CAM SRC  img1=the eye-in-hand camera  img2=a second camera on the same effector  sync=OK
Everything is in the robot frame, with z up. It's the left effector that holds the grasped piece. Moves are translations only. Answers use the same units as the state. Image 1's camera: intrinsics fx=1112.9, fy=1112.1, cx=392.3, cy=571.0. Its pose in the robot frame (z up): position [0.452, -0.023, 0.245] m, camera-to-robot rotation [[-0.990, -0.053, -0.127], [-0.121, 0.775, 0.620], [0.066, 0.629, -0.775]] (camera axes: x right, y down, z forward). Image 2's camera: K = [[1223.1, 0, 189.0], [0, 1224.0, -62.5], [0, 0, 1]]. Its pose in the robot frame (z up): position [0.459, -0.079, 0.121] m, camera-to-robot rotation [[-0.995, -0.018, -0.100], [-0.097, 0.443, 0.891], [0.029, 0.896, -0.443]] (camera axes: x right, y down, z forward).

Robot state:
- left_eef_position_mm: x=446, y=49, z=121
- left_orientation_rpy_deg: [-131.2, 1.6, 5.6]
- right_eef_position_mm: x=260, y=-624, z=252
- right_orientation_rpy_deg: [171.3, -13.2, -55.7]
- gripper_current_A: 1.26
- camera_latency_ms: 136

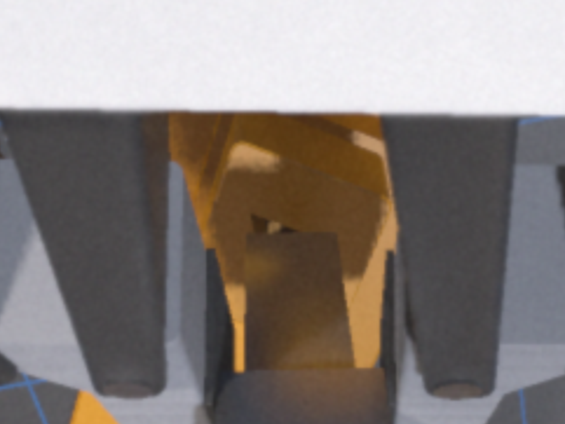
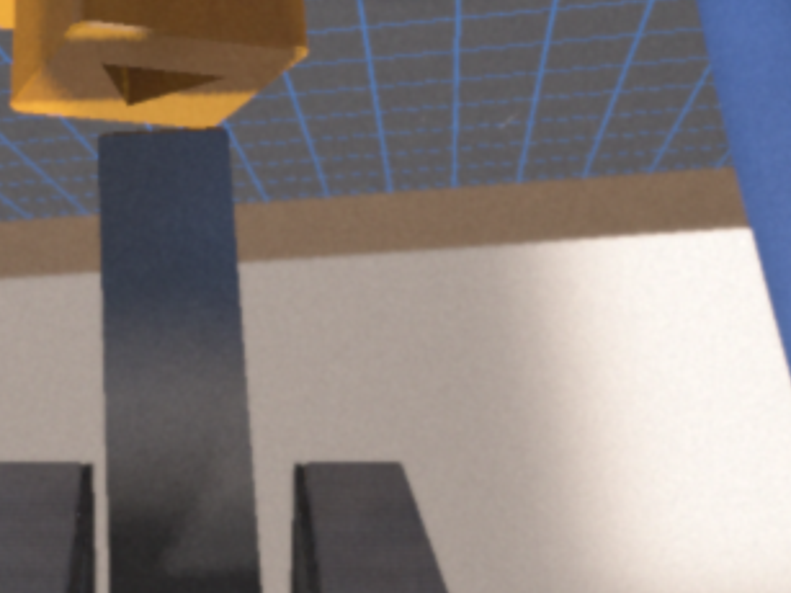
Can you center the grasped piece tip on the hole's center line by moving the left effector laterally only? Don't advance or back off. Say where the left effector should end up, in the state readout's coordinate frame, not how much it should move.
x=447, y=52, z=121
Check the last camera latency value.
136 ms
